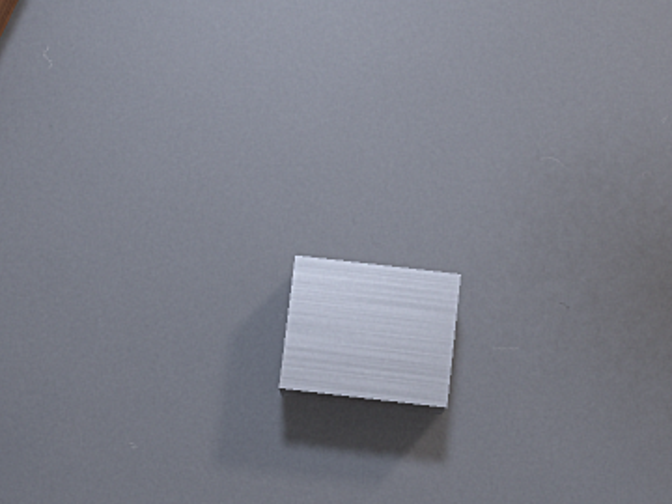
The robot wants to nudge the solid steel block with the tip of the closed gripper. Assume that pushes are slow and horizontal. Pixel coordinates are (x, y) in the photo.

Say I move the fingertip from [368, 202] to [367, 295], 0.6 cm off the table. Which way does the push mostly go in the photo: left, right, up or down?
down

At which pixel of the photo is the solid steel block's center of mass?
[369, 336]

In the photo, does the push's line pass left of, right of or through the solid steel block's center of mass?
Through it

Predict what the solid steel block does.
It slides along with almost no turn.
